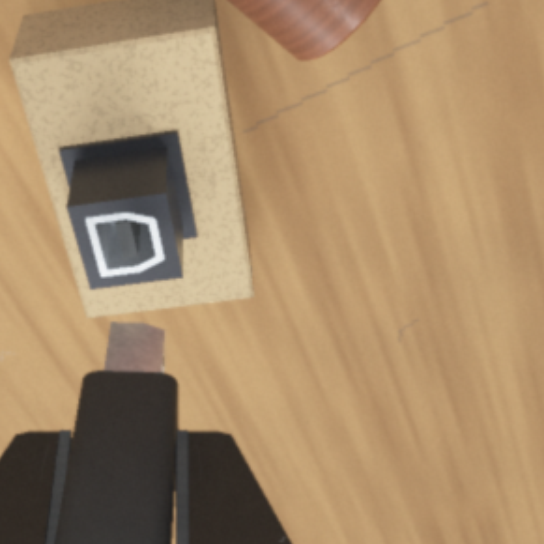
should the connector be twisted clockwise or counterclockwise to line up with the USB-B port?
counterclockwise
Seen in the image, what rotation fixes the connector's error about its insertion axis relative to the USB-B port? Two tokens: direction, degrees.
anticlockwise 9
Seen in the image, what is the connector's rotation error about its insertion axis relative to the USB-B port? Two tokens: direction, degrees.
clockwise 9
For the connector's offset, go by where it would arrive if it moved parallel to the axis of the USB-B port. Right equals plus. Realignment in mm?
-2.7 mm
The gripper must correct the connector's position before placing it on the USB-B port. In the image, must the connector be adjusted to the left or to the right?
To the left
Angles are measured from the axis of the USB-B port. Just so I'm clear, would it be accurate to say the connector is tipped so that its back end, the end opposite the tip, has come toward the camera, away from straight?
No
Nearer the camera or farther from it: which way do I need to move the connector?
Nearer the camera.
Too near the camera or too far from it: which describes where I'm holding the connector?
Too far from it.
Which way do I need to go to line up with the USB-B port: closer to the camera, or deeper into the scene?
Closer to the camera.
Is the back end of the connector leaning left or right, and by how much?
Left, 2°
